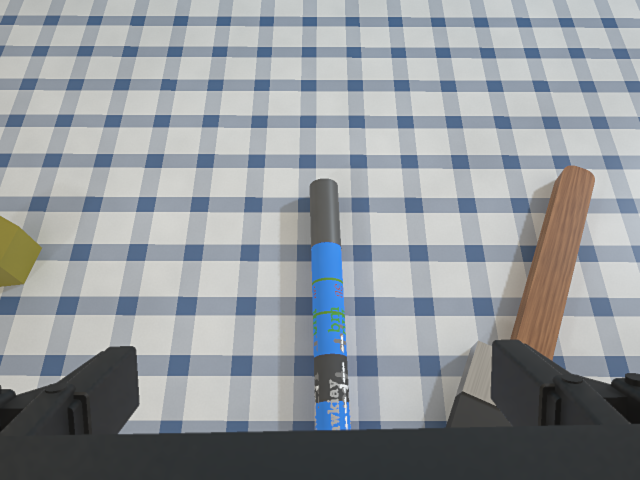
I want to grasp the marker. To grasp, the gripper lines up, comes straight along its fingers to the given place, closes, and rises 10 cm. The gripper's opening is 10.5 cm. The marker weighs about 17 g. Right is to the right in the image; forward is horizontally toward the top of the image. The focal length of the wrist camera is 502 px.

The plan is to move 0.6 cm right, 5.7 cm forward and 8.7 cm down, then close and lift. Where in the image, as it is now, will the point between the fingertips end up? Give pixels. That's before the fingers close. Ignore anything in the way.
[327, 297]

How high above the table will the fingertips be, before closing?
1.0 cm

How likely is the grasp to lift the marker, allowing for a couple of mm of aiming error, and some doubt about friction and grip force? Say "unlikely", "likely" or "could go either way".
likely

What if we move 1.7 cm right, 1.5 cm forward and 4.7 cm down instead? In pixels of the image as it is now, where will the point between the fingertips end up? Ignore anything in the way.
[358, 362]

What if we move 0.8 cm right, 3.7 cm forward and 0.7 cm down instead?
[339, 269]

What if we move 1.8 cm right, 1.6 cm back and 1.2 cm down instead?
[375, 436]

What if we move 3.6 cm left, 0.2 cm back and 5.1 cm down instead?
[222, 409]
